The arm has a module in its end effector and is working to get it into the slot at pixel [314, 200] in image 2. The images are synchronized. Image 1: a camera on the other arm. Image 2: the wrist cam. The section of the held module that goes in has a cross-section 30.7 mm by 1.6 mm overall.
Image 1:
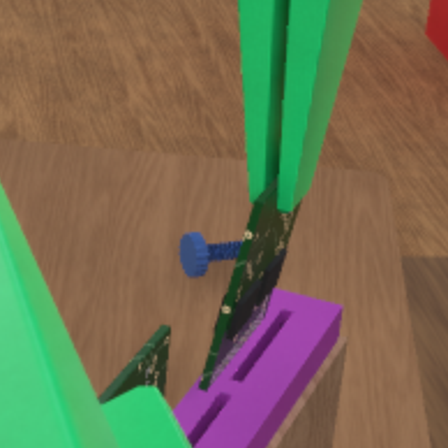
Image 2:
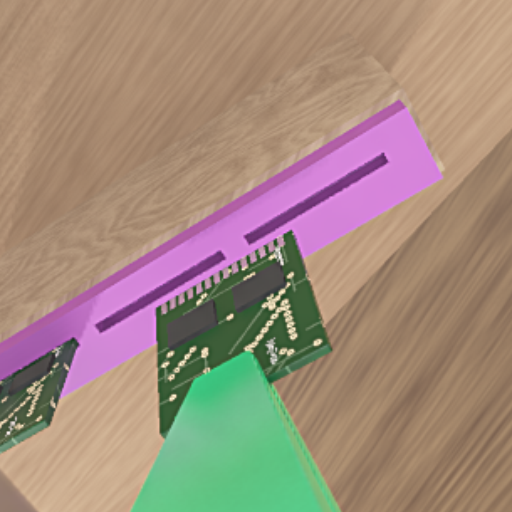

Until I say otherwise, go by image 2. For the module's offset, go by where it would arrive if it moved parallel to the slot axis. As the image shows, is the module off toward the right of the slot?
No

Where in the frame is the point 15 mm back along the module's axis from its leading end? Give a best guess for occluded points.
(230, 313)

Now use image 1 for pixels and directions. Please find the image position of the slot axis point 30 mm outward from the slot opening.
(280, 203)

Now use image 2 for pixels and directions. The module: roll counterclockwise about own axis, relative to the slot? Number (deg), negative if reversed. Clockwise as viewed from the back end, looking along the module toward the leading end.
-0.6

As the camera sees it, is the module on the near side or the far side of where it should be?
the far side

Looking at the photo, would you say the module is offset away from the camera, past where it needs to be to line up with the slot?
Yes

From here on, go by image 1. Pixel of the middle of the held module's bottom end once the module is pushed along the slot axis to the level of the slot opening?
(227, 394)

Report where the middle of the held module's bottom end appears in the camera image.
(232, 352)

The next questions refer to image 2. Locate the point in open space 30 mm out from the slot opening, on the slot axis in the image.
(331, 254)

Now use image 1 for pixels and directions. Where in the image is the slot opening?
(263, 343)

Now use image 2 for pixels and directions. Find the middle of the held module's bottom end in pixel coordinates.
(224, 272)

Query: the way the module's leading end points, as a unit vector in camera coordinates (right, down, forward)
[-0.09, -0.58, 0.81]

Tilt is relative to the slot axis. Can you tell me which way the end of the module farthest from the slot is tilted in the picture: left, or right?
Right

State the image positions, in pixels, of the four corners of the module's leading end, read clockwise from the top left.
(155, 307), (291, 228), (295, 235), (159, 313)

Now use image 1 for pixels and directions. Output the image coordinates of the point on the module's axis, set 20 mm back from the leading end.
(260, 260)

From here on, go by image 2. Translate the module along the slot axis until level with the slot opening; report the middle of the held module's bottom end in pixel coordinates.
(224, 255)

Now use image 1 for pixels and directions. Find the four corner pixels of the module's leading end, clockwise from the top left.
(256, 315), (264, 318), (206, 392), (197, 389)

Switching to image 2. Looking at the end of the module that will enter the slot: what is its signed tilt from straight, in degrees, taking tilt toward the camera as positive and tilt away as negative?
8.6°
